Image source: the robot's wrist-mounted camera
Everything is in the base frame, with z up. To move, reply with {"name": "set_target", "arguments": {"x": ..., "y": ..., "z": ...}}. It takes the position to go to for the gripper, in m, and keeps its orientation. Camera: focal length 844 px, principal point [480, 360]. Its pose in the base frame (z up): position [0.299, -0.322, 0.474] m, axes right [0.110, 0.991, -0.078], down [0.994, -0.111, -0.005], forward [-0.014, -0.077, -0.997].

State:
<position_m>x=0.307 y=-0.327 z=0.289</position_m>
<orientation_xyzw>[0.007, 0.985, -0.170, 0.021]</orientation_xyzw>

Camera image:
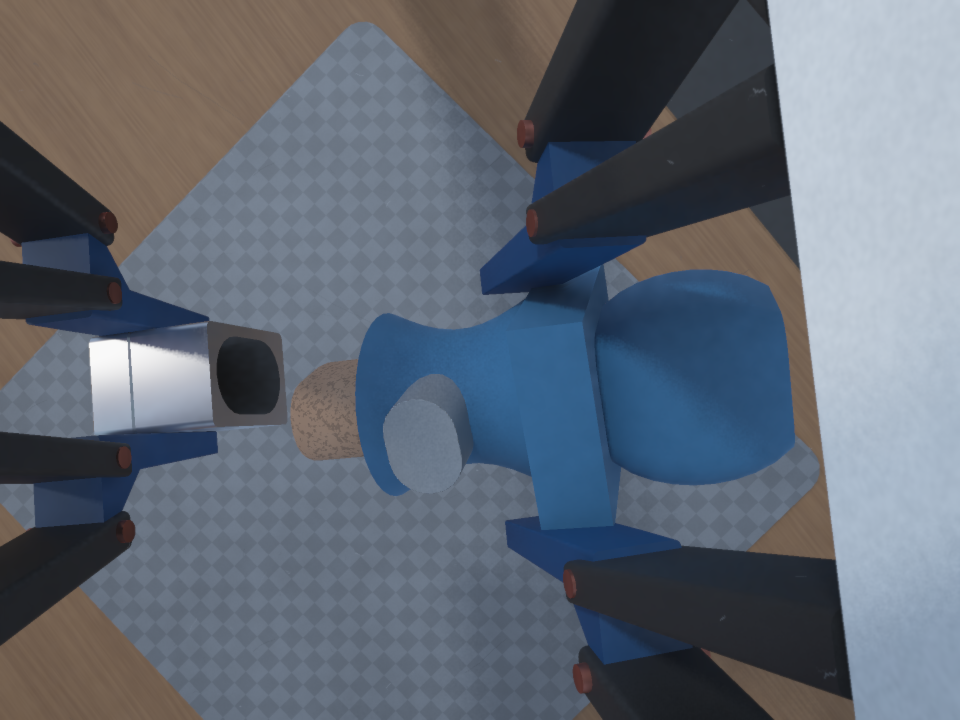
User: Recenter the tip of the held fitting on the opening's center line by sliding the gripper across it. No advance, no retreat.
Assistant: {"name": "set_target", "arguments": {"x": 0.297, "y": -0.326, "z": 0.282}}
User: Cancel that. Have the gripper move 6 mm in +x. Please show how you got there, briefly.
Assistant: Now at x=0.307 y=-0.327 z=0.289
Move by x=0.006 y=0.000 z=0.000
x: 0.307 + 0.006 = 0.313
y: -0.327 + 0.000 = -0.327
z: 0.289 + 0.000 = 0.289
=> {"name": "set_target", "arguments": {"x": 0.313, "y": -0.327, "z": 0.289}}
